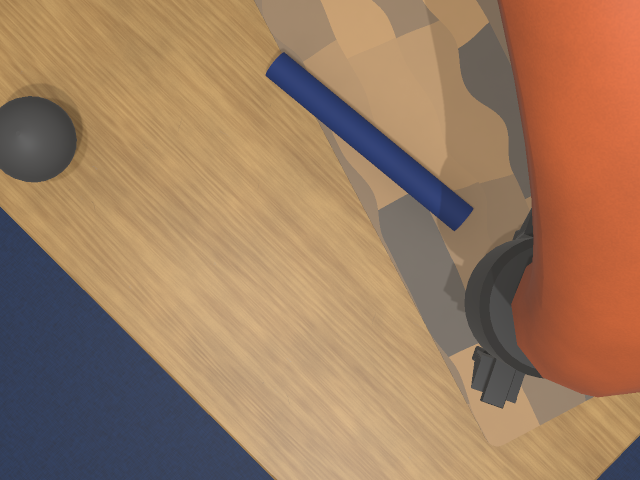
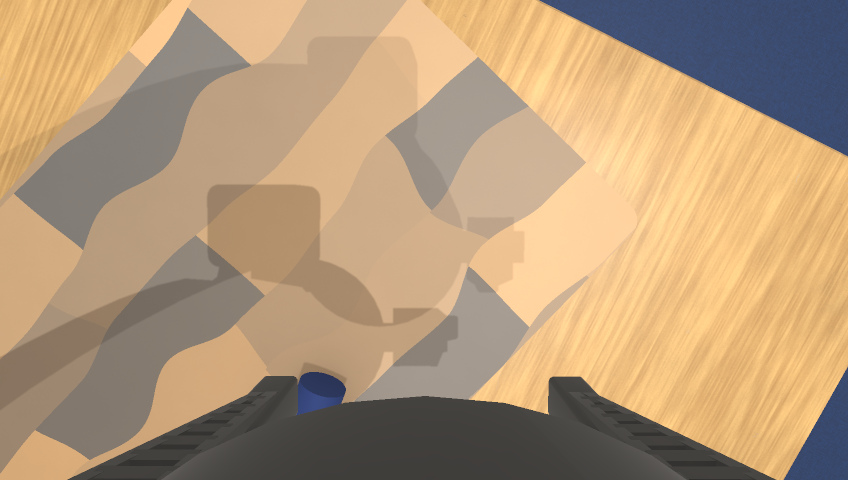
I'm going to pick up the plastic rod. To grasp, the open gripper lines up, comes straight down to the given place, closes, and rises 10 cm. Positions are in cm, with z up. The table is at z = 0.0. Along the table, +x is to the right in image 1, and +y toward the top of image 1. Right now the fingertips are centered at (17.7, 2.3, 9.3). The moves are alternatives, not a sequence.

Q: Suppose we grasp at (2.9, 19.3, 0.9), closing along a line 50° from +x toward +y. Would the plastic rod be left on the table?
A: No

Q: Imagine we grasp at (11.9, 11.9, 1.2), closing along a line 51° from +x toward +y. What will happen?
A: It's held firmly, and lifts cleanly.

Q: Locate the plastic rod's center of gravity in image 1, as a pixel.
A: (369, 141)

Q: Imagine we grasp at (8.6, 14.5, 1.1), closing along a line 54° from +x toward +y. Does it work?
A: Yes

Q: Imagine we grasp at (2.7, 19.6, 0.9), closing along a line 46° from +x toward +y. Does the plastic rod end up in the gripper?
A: Yes

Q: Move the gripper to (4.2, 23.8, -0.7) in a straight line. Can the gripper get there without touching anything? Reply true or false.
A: false

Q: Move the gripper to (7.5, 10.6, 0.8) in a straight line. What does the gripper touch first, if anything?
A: The plastic rod

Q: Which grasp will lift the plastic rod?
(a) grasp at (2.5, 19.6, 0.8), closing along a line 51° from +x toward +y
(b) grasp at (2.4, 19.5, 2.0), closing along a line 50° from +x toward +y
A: (a)

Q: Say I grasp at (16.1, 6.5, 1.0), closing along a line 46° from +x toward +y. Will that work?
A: No.

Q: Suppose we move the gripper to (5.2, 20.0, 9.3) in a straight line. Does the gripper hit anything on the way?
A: No
